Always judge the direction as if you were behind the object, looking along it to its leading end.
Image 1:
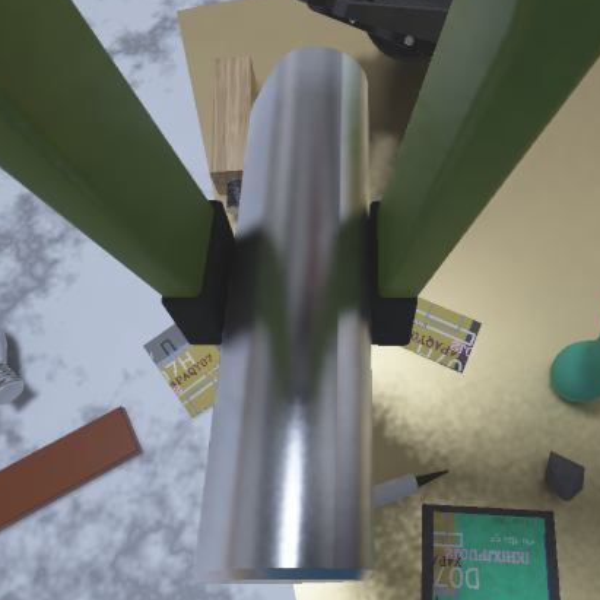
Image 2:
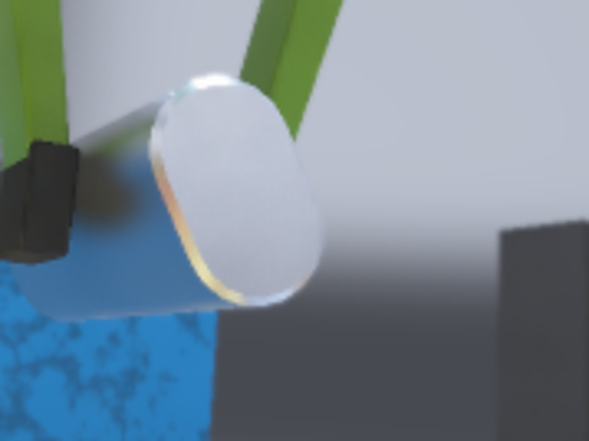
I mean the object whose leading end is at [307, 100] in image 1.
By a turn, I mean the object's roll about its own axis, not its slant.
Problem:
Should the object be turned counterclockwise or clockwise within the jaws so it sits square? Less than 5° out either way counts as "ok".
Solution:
counterclockwise
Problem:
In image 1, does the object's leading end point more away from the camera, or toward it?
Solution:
away
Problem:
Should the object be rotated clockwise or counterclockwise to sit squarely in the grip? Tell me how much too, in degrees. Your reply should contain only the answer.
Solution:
31° counterclockwise
